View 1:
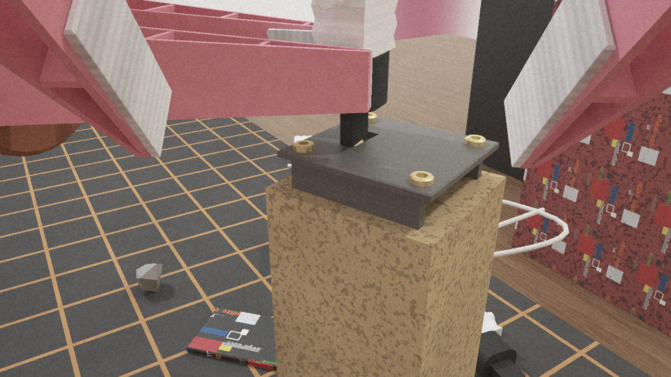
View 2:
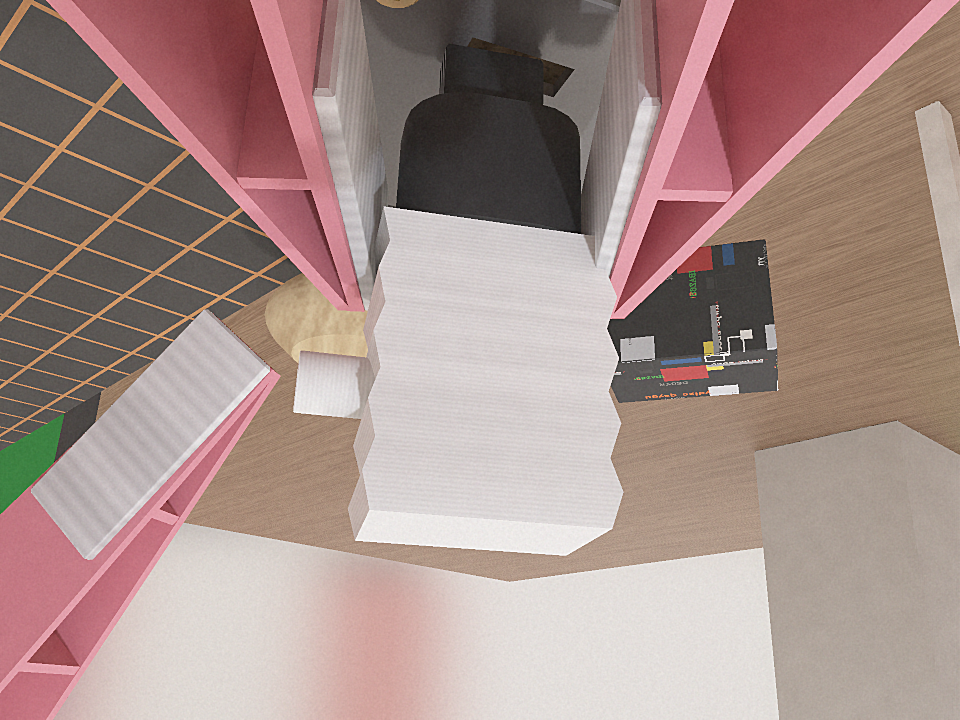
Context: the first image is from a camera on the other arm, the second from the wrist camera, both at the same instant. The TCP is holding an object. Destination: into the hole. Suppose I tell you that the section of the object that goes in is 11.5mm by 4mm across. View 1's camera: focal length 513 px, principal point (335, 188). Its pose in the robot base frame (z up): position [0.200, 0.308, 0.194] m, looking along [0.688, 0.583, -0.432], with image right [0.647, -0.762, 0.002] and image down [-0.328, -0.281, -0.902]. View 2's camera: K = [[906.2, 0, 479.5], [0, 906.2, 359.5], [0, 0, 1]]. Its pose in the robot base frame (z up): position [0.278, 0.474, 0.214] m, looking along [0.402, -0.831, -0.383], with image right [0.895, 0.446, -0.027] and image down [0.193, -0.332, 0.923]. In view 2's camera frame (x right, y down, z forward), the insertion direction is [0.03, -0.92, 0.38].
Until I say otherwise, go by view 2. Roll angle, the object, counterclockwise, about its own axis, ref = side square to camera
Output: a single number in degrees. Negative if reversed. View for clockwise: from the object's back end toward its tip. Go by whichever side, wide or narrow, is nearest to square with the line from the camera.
-12

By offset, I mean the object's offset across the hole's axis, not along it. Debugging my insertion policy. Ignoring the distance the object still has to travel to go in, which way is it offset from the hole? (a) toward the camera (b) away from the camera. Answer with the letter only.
a

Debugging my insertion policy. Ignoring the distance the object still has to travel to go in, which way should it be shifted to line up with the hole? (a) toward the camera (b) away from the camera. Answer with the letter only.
b

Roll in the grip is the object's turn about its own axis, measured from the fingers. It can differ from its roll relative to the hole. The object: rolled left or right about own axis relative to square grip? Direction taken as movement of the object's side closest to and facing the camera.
Right

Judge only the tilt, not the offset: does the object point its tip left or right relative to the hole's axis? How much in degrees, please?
0°

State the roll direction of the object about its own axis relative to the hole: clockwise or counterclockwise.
Counterclockwise
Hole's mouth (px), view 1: (359, 138)
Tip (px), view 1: (354, 140)
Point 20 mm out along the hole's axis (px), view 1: (361, 72)
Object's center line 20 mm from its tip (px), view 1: (355, 74)
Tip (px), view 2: (491, 62)
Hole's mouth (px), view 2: (514, 68)
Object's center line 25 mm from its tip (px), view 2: (485, 248)
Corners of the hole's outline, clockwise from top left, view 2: (472, 37), (574, 69), (553, 97), (454, 67)
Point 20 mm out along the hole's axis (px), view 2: (512, 213)
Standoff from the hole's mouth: 0.2 mm
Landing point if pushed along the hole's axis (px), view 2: (491, 61)
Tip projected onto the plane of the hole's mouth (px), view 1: (354, 140)
